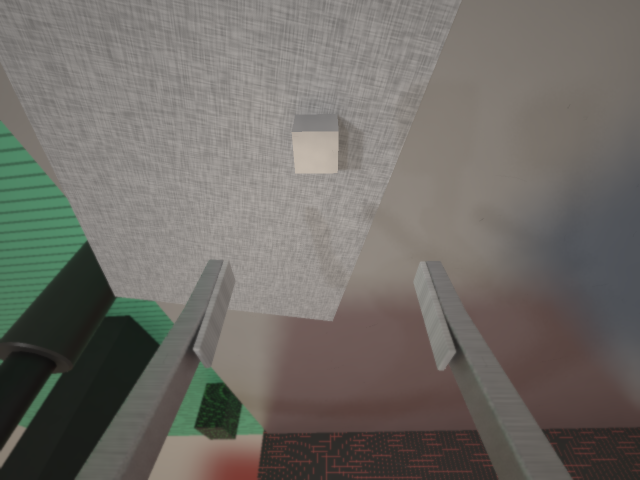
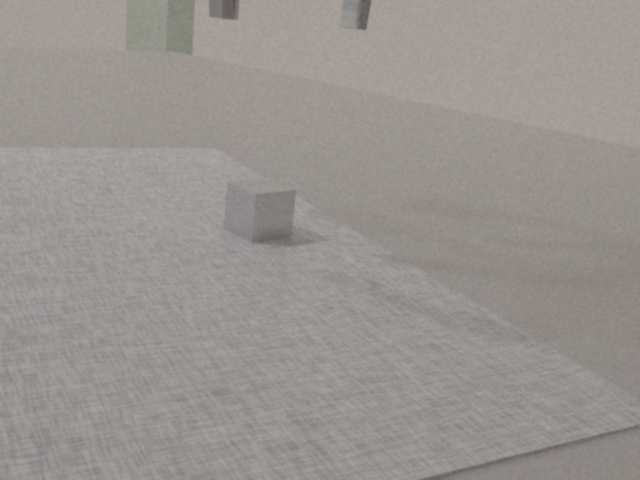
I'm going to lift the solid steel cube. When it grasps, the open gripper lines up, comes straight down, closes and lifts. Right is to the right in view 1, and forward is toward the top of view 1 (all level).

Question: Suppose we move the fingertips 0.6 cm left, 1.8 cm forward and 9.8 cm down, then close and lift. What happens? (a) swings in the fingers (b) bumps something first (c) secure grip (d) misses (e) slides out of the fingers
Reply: c

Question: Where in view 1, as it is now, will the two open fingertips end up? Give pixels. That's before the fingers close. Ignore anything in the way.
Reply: (254, 128) and (375, 128)

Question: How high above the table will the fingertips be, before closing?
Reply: 1.4 cm
